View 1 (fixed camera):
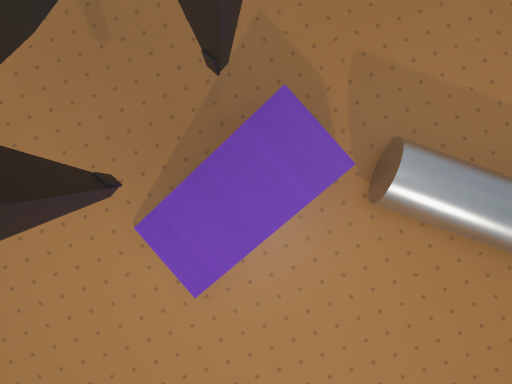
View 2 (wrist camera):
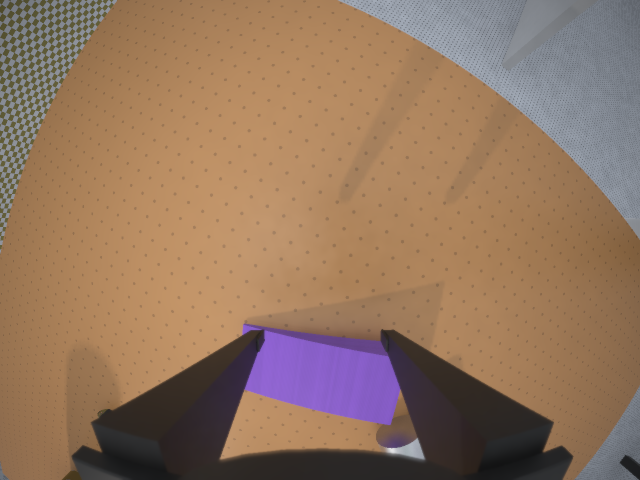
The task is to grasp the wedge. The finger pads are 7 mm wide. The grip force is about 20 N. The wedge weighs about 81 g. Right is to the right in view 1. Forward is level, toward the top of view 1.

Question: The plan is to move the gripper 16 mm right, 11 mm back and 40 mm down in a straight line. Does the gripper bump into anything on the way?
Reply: Yes.
